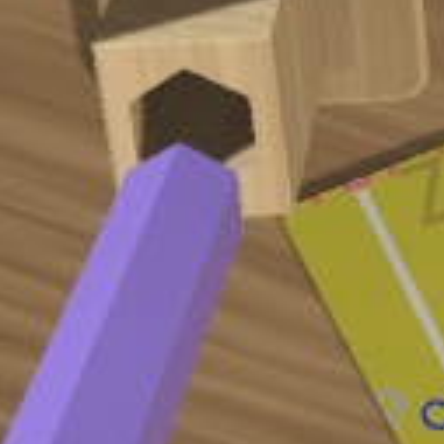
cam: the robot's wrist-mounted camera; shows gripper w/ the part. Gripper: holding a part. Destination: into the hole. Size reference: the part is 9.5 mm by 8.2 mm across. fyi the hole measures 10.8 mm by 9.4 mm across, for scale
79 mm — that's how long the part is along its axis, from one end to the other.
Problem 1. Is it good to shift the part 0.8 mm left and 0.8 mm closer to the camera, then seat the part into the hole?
No. Tilt the part's tail end 3 deg right, pivoting on its leading end. Roll it 3 deg counterclockwise, as seen from its tail end. Then make that move, and push it straight in.

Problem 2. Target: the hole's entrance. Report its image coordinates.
(193, 133)

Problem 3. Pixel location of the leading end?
(185, 200)

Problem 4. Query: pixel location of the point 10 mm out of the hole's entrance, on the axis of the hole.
(176, 188)

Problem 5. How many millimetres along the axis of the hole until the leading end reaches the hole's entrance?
9.9 mm

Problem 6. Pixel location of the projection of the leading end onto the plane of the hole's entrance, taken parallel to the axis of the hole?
(201, 145)
